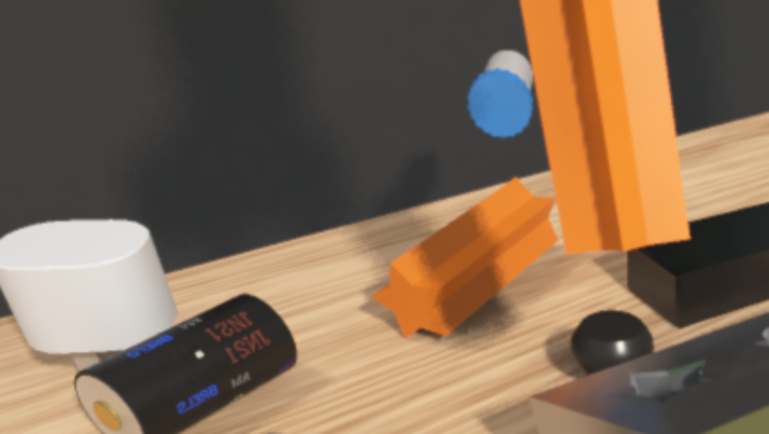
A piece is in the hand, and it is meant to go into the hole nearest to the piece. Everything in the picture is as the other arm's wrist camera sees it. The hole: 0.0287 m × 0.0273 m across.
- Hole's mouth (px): (665, 381)
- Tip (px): (629, 244)
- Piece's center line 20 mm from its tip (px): (615, 154)
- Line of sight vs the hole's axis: 74°
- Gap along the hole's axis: 34.1 mm
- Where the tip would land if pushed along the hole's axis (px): (660, 384)
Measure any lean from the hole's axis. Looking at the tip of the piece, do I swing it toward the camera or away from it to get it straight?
Away
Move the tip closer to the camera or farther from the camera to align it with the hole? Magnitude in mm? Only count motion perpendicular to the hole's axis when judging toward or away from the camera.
1.6 mm farther
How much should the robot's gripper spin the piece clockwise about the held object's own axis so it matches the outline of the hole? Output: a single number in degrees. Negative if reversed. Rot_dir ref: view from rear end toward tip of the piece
0
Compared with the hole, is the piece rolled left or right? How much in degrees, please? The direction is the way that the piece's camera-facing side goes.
0°
